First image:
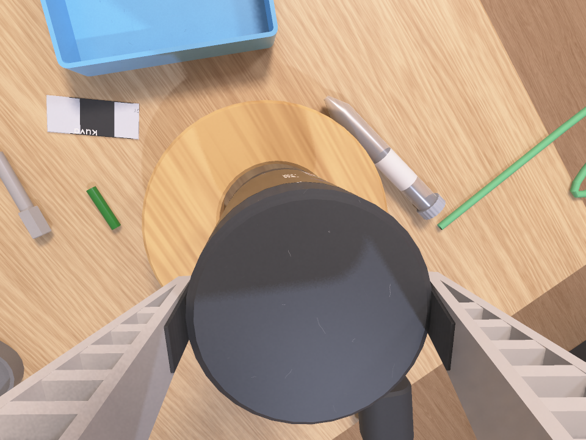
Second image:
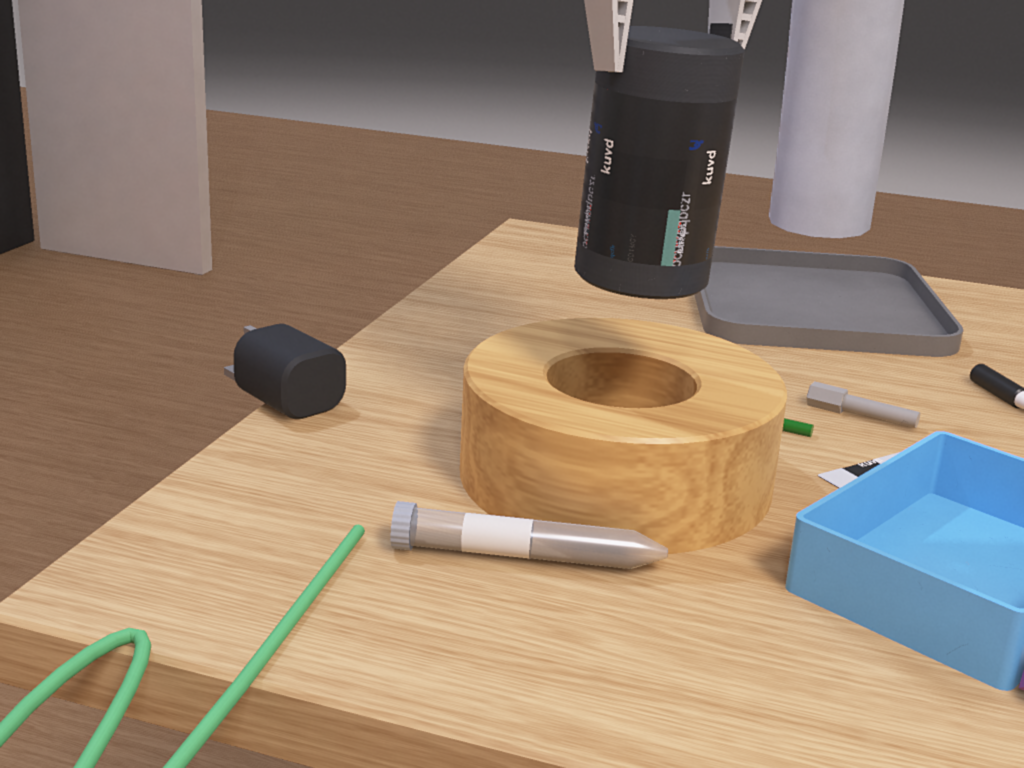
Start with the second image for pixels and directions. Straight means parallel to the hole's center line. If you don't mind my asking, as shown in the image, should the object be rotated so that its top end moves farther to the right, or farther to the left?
Its top end should move 2° farther to the left.
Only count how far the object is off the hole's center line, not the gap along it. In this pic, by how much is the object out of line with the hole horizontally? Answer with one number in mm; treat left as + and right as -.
-4 mm
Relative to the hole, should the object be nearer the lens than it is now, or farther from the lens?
Farther
